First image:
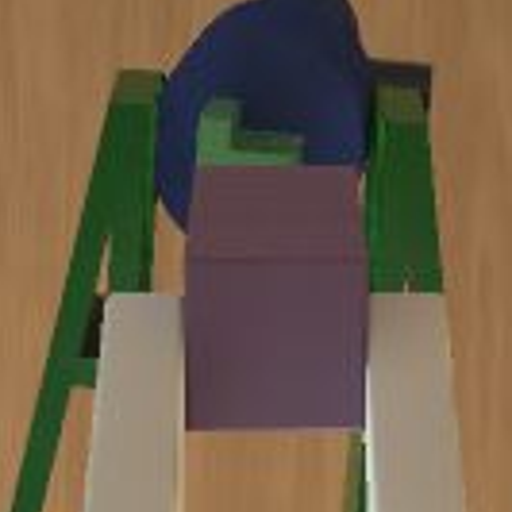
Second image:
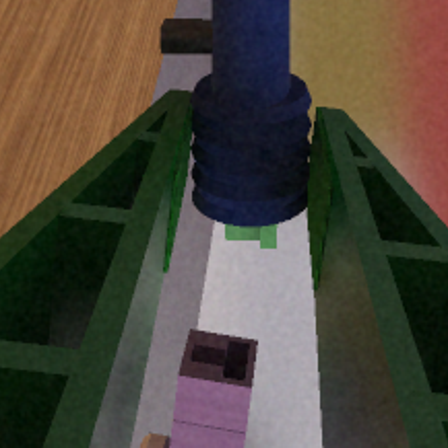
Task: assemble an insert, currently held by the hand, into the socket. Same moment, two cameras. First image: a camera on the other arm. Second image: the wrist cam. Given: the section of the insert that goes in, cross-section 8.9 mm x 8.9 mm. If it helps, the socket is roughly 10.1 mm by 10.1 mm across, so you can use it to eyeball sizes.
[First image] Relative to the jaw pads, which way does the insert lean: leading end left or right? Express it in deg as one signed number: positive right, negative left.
-7

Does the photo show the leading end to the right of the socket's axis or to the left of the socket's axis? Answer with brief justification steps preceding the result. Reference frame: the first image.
Leading end at (244, 168), socket at (275, 242)
Gap along the axis ≈ 24.8 mm
Pushed straight in, it lands at (240, 244)
Its miss has a component of 34.7 px left
Scale that way ≈ 12.32 px/mm
Offset = 34.7 / 12.32 = 2.8 mm
Answer: Left

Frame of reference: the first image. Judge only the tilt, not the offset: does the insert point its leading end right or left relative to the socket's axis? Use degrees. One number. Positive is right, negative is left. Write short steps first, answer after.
Leading end at (244, 168)
30 mm back along its center line: (283, 96)
If it were straight, that would be at (248, 95)
The difference has a component of 35.2 px right
At about 9.79 px/mm, that's 35.2 / 9.79 = 3.6 mm
Its rear end leans asin(3.6 / 30) = 7° that way, so its leading end points left
Answer: -7

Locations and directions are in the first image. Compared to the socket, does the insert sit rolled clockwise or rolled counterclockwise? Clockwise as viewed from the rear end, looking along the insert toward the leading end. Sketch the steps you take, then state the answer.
Across its leading end, its midline runs from (198, 164) to (290, 173)
Matched to the socket, that would run from (198, 167) to (290, 169)
So it's rolled about 4° counterclockwise
Answer: Counterclockwise

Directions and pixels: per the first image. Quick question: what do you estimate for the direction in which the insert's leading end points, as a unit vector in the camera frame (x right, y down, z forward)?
[-0.10, 0.22, -0.97]

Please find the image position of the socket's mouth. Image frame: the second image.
(219, 357)

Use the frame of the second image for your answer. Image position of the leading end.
(251, 235)

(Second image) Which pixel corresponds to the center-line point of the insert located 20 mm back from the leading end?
(250, 127)

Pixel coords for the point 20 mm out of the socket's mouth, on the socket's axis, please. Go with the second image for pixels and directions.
(232, 257)

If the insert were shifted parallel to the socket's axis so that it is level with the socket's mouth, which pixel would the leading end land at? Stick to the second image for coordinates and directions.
(235, 360)
